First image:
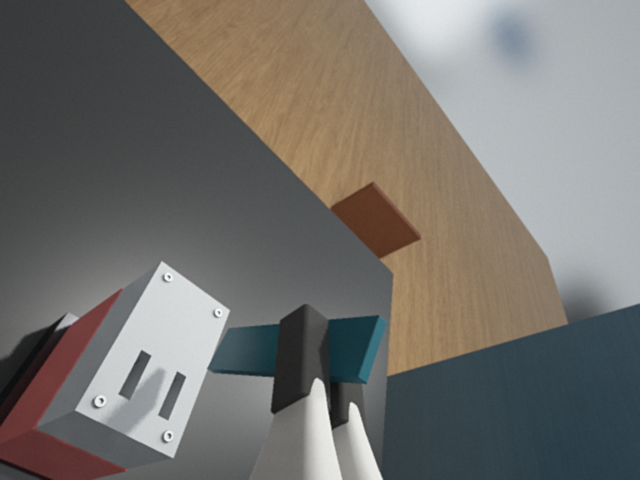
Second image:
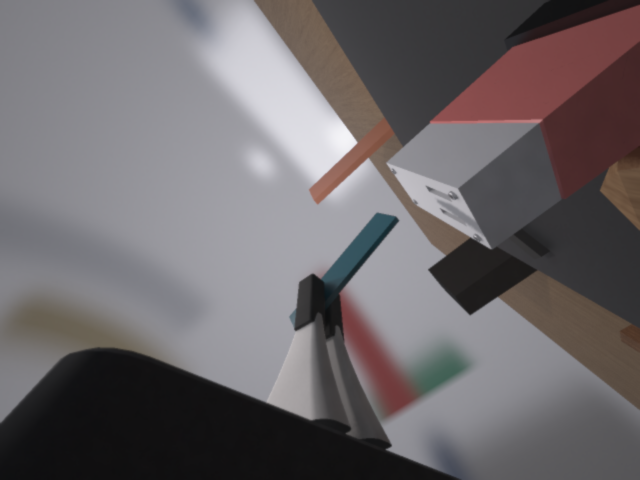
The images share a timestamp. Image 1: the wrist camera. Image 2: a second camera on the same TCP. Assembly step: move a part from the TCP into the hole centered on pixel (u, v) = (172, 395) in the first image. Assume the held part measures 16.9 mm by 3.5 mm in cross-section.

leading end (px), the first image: (221,350)
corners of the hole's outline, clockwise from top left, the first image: (177,370), (186,376), (168,421), (157,415)
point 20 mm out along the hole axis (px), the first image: (203,383)
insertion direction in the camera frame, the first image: [-0.74, 0.41, 0.54]
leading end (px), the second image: (387,216)
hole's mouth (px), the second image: (437,193)
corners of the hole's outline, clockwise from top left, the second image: (424,185), (448,194), (452,202), (429,191)
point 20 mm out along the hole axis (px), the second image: (404,220)
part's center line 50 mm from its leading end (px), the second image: (328,286)
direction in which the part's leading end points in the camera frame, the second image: [0.65, -0.76, 0.07]
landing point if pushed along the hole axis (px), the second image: (422,186)
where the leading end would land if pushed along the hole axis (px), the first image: (185,365)
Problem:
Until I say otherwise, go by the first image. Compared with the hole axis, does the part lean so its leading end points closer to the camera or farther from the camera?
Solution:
farther
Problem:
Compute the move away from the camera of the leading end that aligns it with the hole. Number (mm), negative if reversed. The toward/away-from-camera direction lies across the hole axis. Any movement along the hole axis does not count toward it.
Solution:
-9.5
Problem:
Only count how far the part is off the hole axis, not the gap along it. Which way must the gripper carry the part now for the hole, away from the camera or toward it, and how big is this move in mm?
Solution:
Toward the camera, 9.5 mm.
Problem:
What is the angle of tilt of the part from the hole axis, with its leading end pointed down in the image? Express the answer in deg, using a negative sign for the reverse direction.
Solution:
-11.3
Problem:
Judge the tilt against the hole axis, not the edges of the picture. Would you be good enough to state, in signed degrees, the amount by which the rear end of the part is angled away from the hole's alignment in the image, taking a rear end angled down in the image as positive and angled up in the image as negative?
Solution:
+11.3°
